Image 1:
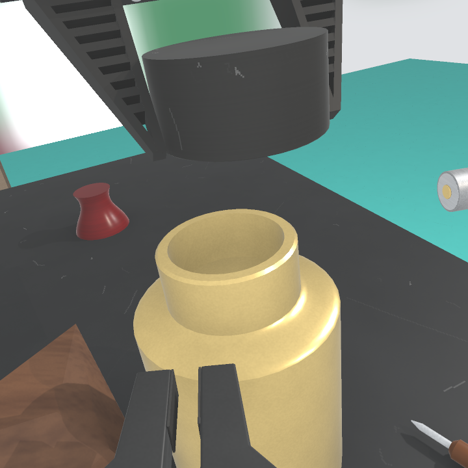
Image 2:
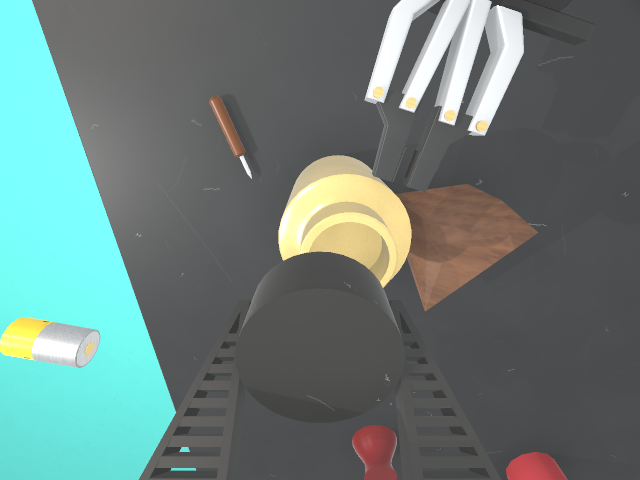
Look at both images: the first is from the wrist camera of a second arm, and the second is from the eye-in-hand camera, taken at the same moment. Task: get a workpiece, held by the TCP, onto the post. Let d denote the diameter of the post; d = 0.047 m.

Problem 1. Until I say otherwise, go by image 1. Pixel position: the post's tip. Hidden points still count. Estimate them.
[225, 240]

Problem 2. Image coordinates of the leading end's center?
[244, 131]

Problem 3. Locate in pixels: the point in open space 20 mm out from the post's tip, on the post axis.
[216, 184]

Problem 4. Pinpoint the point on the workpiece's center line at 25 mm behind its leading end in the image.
[234, 46]

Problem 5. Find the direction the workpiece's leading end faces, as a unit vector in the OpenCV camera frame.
[0.13, 0.86, 0.49]

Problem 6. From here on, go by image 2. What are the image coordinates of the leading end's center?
[320, 313]

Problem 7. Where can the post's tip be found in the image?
[348, 260]

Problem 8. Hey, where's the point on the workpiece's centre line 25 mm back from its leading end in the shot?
[320, 359]

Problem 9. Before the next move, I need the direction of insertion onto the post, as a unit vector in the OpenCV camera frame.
[0.00, -0.37, 0.93]

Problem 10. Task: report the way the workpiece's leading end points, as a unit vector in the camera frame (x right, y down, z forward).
[0.00, -0.37, 0.93]

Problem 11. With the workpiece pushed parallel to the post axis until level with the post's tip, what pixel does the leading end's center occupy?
[320, 275]

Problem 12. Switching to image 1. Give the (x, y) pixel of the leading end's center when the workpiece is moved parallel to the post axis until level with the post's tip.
[254, 220]

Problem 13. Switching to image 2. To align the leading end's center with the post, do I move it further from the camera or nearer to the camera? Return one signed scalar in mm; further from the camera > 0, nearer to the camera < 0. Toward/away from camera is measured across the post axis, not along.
-6

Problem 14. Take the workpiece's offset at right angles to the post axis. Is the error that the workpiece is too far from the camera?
Yes

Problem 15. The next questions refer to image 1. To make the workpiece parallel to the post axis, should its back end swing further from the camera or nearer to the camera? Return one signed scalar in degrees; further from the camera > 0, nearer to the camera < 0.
0.0
